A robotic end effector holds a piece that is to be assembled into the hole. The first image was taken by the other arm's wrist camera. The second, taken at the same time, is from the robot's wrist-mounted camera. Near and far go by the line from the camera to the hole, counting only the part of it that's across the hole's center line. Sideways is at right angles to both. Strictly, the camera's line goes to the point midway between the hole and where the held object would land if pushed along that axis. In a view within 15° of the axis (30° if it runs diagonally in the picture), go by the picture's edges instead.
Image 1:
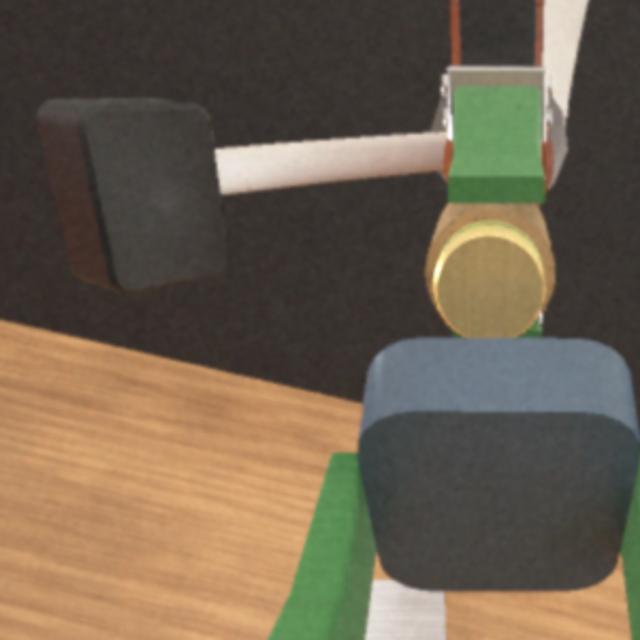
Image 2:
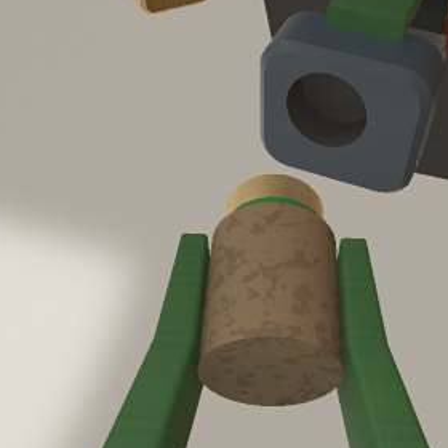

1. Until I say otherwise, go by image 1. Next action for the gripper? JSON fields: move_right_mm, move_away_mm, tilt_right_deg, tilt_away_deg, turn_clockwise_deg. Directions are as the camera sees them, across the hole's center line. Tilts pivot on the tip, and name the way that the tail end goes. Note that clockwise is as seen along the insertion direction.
{"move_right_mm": -2.0, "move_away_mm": -0.1, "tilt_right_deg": -1, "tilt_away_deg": -21, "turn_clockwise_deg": 0}
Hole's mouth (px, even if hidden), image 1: (475, 421)
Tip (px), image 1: (489, 290)
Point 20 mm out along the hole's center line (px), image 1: (477, 337)
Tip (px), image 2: (275, 208)
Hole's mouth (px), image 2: (325, 111)
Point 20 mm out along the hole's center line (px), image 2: (296, 162)
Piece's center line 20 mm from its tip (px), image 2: (273, 282)
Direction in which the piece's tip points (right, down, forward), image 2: [0.01, -0.80, 0.60]
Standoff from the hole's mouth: 33.3 mm
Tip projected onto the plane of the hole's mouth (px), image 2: (325, 118)
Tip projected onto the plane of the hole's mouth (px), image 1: (487, 422)
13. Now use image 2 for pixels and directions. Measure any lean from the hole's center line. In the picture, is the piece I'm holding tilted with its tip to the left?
Yes
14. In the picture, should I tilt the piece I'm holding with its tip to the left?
No
